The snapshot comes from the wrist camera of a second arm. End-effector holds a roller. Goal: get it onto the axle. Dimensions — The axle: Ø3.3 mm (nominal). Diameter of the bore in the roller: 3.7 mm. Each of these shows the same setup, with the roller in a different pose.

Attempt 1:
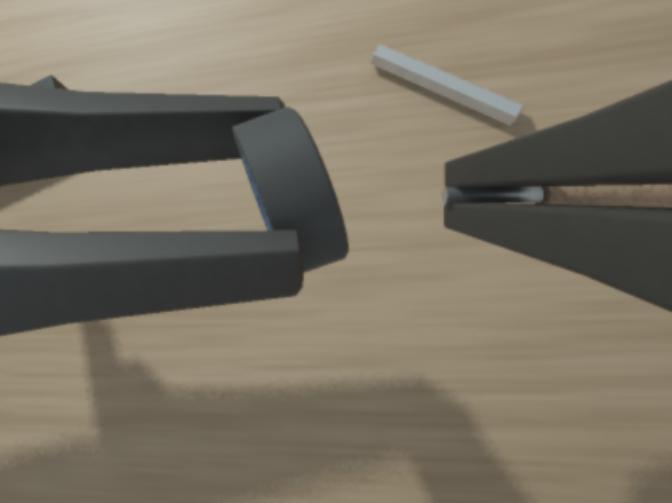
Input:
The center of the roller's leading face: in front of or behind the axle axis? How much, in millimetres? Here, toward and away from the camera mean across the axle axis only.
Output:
Behind, 2.9 mm

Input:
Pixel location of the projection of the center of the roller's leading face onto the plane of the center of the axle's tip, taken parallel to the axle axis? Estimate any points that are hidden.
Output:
(439, 179)

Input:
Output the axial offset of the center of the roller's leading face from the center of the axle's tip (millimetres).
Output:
26.0 mm

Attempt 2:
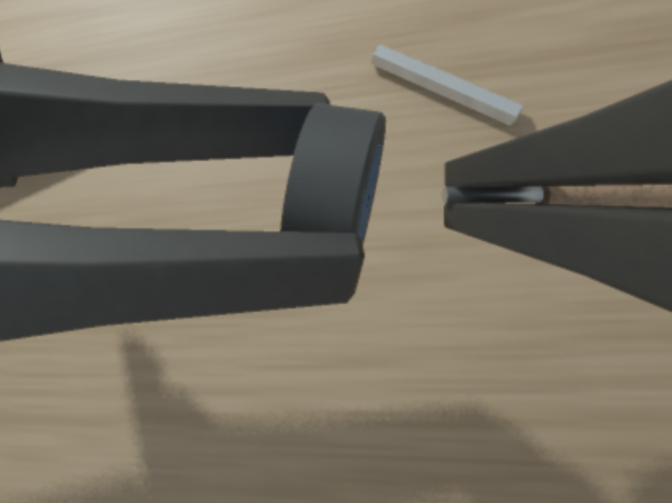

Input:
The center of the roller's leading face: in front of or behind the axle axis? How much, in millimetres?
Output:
In front, 5.5 mm

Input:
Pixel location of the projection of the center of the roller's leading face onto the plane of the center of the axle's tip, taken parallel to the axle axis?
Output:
(454, 197)

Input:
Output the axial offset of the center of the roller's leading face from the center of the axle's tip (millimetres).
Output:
17.1 mm

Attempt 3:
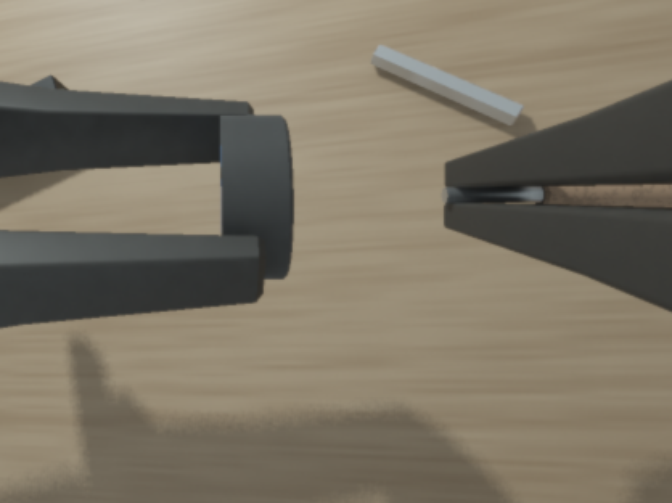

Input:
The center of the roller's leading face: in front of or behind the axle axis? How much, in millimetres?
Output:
0.0 mm

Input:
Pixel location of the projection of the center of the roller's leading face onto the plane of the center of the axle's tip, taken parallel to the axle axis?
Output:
(444, 195)

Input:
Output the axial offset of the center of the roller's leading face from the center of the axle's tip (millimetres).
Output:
33.7 mm

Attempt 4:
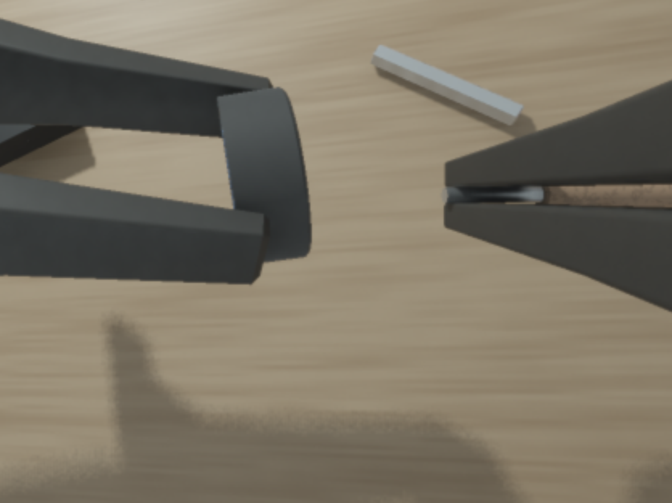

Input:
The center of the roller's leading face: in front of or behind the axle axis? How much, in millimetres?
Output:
In front, 5.3 mm

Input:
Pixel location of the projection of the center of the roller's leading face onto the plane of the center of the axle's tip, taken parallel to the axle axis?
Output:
(453, 169)

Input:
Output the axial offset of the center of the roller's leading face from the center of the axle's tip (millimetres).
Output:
32.1 mm
